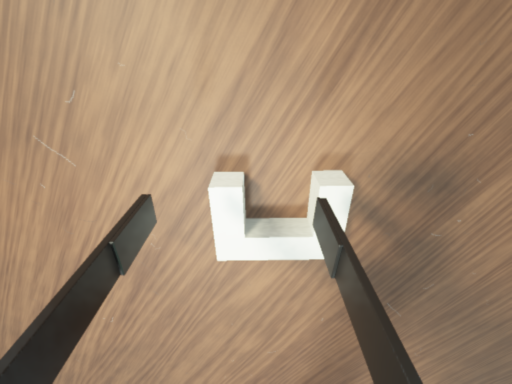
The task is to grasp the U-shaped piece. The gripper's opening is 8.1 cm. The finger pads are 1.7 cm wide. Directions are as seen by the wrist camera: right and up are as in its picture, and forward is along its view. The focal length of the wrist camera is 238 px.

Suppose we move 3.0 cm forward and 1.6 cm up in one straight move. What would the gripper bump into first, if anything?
Nothing

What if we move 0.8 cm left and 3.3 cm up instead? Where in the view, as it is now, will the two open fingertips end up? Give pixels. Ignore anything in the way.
(139, 142) and (299, 146)

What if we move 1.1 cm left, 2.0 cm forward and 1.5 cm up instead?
(149, 180) and (286, 183)

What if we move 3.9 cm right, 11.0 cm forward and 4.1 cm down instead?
(242, 242) and (326, 244)

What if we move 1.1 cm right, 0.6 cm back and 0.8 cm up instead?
(170, 193) and (339, 196)
